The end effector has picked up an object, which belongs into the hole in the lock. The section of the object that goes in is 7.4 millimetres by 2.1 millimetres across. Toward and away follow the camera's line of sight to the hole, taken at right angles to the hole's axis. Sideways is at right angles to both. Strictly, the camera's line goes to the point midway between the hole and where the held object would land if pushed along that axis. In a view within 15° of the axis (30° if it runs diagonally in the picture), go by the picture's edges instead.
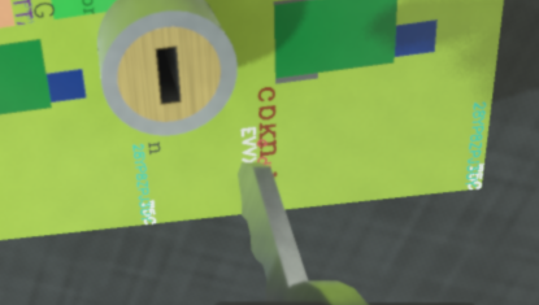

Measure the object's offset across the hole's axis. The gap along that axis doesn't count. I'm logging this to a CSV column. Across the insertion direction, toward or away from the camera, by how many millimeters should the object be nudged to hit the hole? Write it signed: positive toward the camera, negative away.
11

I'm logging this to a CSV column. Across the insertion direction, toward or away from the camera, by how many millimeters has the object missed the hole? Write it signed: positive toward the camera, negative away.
-11

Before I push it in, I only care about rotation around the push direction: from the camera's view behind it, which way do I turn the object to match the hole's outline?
Counterclockwise

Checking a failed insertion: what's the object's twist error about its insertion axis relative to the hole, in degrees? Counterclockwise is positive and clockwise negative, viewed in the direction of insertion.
-11°

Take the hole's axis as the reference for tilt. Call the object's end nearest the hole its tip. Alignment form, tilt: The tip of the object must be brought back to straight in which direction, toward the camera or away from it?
The tip must be brought back 19° away from the camera.

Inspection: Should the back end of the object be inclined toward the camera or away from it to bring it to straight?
The back end should be inclined 19° toward the camera.

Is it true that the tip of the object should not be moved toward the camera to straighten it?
Yes

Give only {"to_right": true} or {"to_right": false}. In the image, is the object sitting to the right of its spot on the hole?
{"to_right": true}
